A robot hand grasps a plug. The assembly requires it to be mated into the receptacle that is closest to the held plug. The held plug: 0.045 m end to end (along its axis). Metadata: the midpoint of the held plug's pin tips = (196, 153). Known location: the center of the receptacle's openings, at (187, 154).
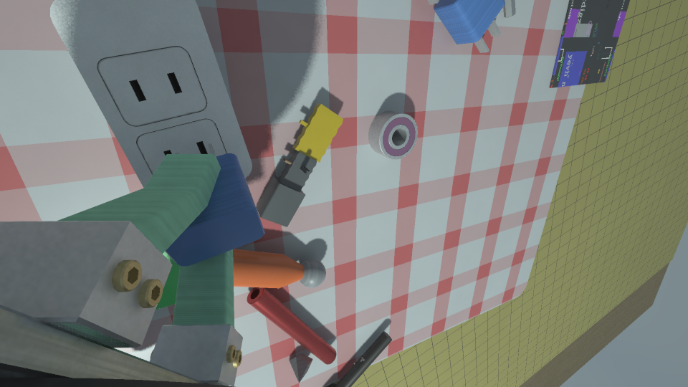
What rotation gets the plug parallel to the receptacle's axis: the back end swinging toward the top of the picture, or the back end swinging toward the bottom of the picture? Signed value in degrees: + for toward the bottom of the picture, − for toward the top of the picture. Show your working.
Tip at (196, 153)
30 mm back along its center line: (209, 206)
If it were straight, that would be at (196, 175)
The difference has a component of 35.6 px toward the bottom of the picture
At about 2.78 px/mm, that's 35.6 / 2.78 = 12.8 mm
Its back end leans asin(12.8 / 30) = 25° that way, so its tip points toward the top of the picture
Answer: -25
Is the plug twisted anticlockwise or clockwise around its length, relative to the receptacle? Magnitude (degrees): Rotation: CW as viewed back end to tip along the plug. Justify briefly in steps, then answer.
Across its tip, its midline runs from (177, 158) to (214, 148)
Matched to the receptacle, that would run from (177, 158) to (214, 148)
So it's rolled about 0°
Answer: 0°
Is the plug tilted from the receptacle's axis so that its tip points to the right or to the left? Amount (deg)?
4° left
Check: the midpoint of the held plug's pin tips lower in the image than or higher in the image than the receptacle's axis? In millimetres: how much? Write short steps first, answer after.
Tip at (196, 153), receptacle at (187, 154)
Gap along the axis ≈ 3.6 mm
Pushed straight in, it lands at (196, 151)
Its miss has a component of 2.2 px toward the top of the picture
Scale that way ≈ 2.37 px/mm
Offset = 2.2 / 2.37 = 0.9 mm
Answer: 0.9 mm higher
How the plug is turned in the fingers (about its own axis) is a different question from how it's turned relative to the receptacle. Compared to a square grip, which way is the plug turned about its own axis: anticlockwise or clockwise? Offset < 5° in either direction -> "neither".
neither
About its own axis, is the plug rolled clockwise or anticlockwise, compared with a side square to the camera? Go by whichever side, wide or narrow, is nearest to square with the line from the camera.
Anticlockwise
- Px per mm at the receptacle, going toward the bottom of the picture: 2.4
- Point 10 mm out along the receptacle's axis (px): (186, 160)
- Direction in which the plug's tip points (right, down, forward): [-0.44, -0.70, 0.56]
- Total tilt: 26°
